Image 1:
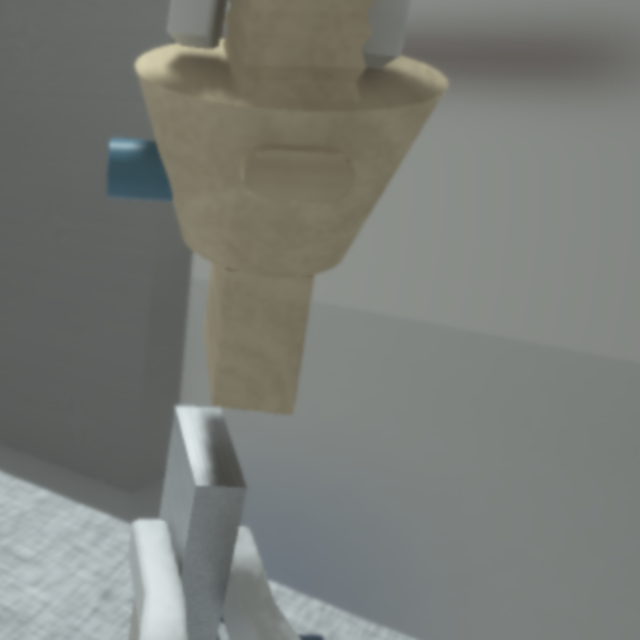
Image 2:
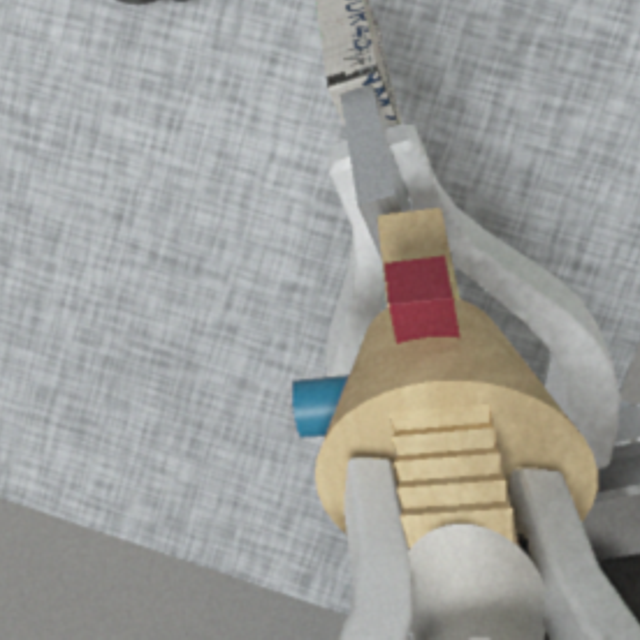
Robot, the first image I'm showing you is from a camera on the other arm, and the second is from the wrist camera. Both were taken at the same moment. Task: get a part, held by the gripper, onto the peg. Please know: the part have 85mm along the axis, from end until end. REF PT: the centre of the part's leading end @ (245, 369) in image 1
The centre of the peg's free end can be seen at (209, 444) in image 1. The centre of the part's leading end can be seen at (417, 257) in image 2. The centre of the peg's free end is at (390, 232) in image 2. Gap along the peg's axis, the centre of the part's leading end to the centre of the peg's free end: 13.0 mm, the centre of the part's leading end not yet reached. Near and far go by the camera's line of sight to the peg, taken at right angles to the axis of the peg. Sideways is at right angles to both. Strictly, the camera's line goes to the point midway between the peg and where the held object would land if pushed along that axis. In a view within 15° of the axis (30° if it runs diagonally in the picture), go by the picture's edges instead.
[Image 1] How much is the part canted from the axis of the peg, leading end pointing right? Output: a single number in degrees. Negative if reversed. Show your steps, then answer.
Leading end at (245, 369)
50 mm back along its center line: (281, 77)
If it were straight, that would be at (298, 83)
The difference has a component of 18.0 px left
At about 7.51 px/mm, that's 18.0 / 7.51 = 2.4 mm
Its rear end leans asin(2.4 / 50) = 3° that way, so its leading end points right
Answer: 3
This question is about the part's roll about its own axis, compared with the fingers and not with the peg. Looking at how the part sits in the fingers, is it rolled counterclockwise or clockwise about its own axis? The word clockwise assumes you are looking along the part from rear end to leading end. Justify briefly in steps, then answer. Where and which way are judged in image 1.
Across its leading end, its midline runs from (206, 365) to (283, 373)
Square in the fingers, that would run from (207, 360) to (284, 379)
So it's rolled about 15° counterclockwise
Answer: counterclockwise
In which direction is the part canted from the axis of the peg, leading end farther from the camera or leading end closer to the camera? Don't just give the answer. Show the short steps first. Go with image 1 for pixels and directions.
If it were straight, the part would be seen about 54° from end-on
It's seen about 57° from end-on
Its rear end leans 57 - 54 = 3° farther from the camera, so its leading end points closer to the camera
Answer: closer
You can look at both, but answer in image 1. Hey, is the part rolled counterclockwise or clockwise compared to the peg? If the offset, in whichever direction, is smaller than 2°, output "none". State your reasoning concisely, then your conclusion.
Across its leading end, its midline runs from (206, 365) to (283, 373)
Matched to the peg, that would run from (207, 368) to (282, 370)
So it's rolled about 9° clockwise
Answer: clockwise
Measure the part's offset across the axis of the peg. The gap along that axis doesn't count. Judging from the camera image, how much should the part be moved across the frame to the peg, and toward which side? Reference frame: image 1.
3.5 mm toward the left
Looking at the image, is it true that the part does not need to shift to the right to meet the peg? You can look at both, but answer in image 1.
Yes
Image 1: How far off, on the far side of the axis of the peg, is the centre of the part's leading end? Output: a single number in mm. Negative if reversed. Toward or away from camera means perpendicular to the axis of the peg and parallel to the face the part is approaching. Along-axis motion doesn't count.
5.3
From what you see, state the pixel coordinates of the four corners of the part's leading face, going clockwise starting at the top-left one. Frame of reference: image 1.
(203, 329), (274, 336), (294, 417), (211, 407)
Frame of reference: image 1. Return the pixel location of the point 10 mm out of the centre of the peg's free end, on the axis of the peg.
(217, 397)
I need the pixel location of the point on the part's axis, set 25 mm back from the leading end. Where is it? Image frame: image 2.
(432, 352)
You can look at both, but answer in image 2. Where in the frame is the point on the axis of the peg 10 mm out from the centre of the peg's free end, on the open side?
(396, 266)
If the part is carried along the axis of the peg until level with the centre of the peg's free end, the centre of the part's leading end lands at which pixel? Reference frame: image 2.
(407, 213)
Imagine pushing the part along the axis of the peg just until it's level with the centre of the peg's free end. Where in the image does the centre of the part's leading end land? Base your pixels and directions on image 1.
(233, 429)
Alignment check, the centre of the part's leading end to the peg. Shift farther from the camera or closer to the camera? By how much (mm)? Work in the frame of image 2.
4.6 mm farther
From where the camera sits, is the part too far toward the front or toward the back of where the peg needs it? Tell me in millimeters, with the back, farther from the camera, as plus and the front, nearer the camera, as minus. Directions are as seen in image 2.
-4.6 mm
